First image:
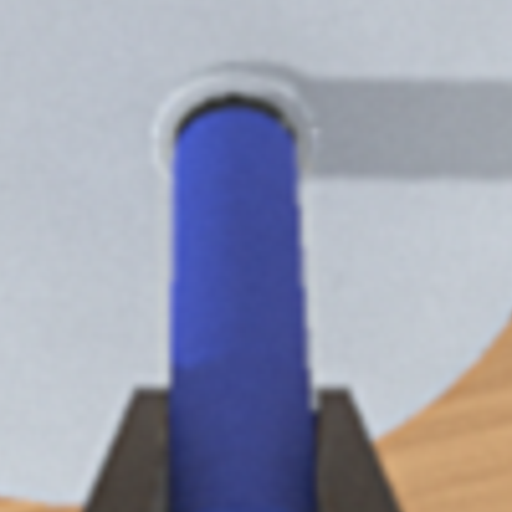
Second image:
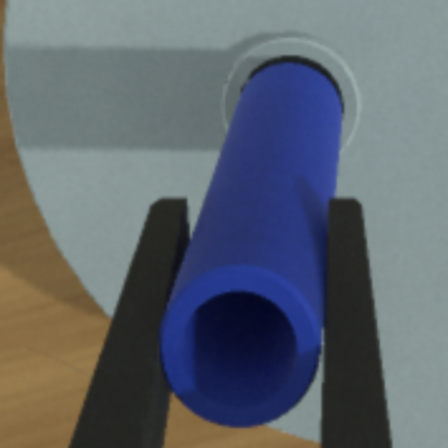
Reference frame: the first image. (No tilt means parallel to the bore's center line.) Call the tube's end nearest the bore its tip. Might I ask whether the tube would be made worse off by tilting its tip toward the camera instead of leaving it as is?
Yes
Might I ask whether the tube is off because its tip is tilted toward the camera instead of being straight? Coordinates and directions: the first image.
Yes
